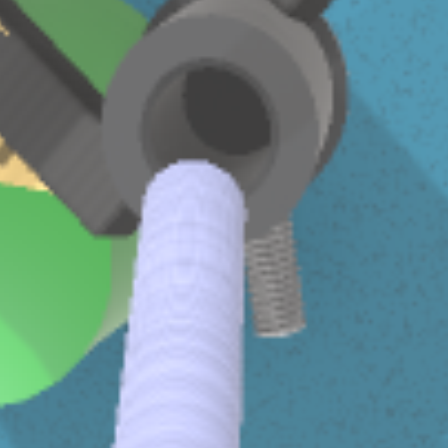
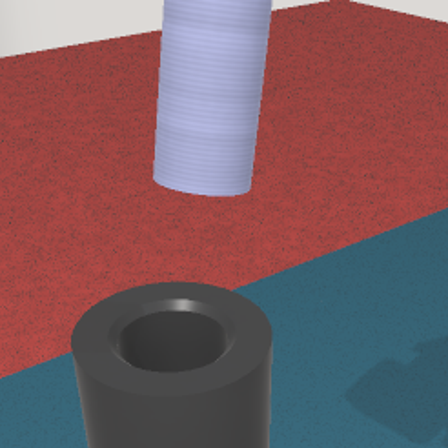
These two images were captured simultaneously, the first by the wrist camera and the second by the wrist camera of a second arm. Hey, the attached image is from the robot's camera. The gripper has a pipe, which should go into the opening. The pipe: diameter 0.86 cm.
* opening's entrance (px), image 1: [209, 134]
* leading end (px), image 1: [194, 212]
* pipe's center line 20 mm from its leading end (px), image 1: [186, 315]
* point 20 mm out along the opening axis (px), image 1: [185, 167]
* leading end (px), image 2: [202, 182]
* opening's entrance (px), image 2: [172, 333]
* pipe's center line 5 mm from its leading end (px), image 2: [207, 122]
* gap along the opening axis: 14 mm
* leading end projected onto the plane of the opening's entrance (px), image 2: [206, 317]
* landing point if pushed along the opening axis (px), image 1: [210, 186]

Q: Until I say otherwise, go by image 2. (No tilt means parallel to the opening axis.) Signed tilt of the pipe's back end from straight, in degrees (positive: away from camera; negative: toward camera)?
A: +11°

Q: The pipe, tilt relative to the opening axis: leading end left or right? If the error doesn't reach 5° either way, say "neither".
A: left

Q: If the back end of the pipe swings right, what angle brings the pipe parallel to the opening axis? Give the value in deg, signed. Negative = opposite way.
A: -7

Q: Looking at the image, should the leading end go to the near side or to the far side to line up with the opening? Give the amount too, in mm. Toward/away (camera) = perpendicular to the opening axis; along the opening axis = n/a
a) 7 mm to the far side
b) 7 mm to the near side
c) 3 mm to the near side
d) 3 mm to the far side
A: c

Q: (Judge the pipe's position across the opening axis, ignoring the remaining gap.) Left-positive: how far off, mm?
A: -3 mm
